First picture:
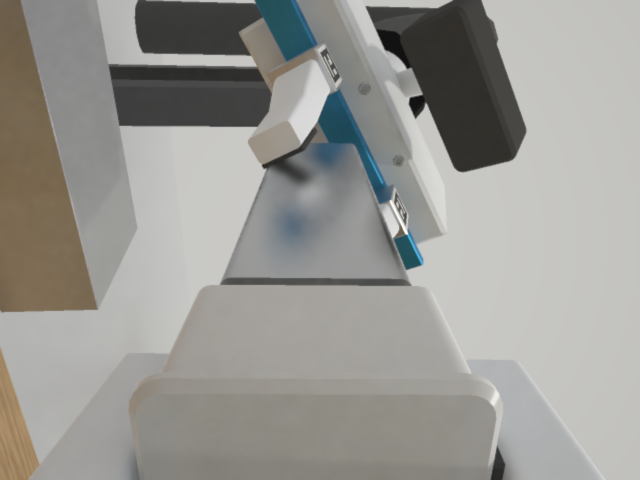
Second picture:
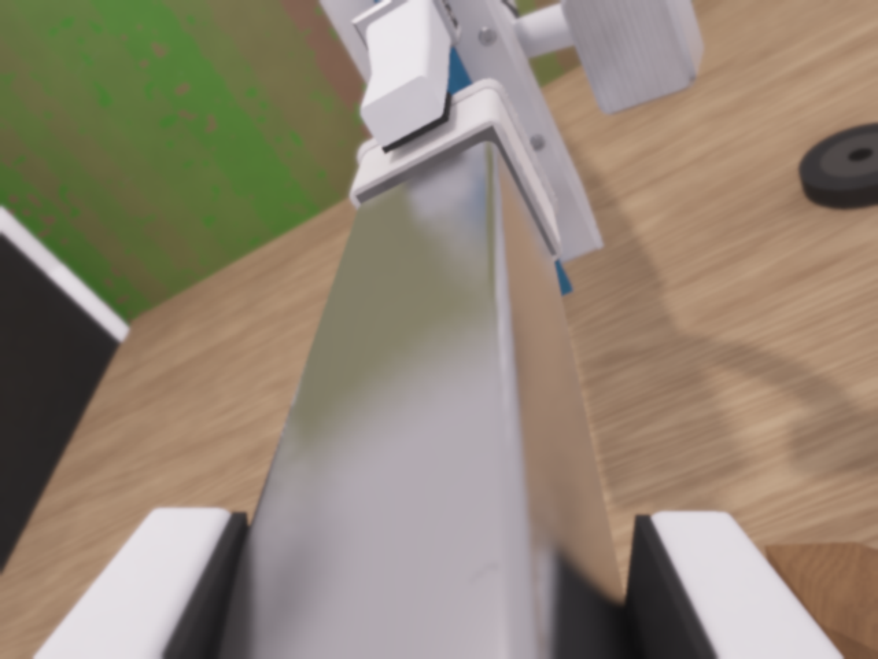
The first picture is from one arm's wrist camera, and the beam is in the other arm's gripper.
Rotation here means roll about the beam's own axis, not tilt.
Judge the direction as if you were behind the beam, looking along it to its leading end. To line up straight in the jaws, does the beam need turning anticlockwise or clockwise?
Clockwise
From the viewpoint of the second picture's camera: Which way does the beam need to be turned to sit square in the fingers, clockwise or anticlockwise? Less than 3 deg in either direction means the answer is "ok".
Clockwise
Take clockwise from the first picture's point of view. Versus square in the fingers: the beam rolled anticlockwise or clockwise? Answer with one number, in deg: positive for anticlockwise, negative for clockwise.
-29
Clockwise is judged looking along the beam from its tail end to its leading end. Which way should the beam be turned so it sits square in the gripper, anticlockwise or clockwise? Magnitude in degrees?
29 deg clockwise
